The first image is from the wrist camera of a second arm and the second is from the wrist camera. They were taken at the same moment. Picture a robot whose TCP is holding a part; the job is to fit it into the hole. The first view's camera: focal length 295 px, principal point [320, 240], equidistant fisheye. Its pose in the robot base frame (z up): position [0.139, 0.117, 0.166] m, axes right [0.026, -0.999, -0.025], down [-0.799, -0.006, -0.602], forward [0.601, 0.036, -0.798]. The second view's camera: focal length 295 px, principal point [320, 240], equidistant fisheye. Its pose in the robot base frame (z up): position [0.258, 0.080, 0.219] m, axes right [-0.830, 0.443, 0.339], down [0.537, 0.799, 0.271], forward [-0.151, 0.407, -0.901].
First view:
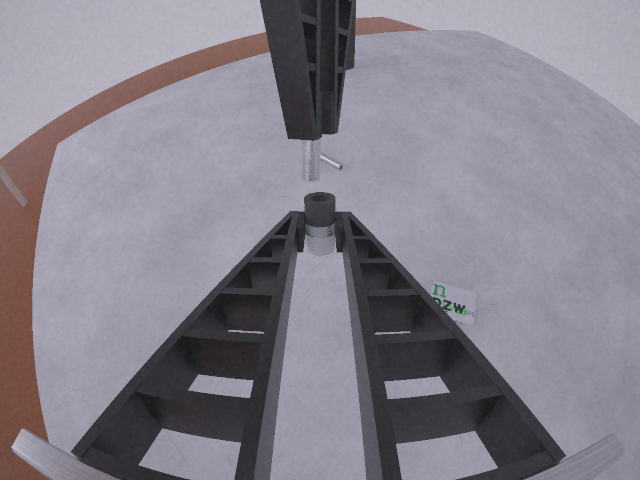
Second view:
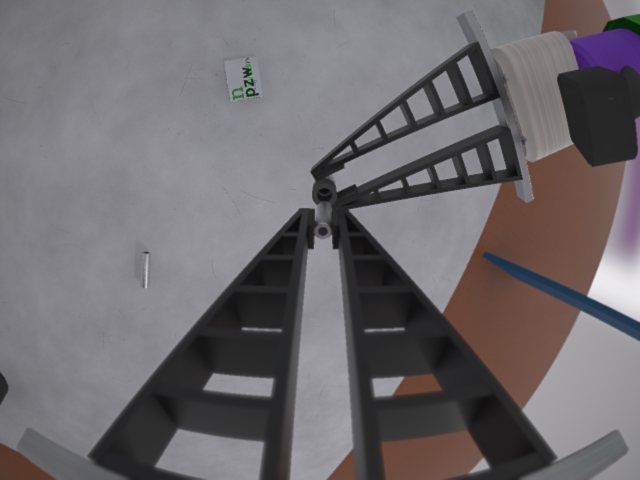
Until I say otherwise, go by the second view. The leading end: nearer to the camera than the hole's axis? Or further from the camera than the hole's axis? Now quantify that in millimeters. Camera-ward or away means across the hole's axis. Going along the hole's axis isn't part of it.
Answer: Further, 4 mm
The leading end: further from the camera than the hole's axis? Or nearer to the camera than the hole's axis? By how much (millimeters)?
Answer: Further, 4 mm
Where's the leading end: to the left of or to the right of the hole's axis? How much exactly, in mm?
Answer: 0 mm
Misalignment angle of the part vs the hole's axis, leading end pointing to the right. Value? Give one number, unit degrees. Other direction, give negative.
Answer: +1
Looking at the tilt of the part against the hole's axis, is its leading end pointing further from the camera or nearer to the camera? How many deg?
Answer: Further, 2°
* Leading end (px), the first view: [310, 178]
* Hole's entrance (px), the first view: [319, 197]
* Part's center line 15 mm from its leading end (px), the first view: [311, 141]
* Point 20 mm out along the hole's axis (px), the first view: [319, 148]
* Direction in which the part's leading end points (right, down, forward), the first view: [-0.04, 0.87, 0.50]
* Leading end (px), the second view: [324, 208]
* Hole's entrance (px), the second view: [324, 195]
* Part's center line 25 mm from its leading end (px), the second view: [323, 228]
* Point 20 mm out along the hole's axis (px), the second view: [324, 210]
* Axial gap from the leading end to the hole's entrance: 7 mm
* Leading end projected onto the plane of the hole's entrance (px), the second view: [324, 203]
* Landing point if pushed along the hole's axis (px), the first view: [311, 195]
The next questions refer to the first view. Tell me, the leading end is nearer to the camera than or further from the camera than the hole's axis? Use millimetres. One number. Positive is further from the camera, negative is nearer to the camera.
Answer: +2
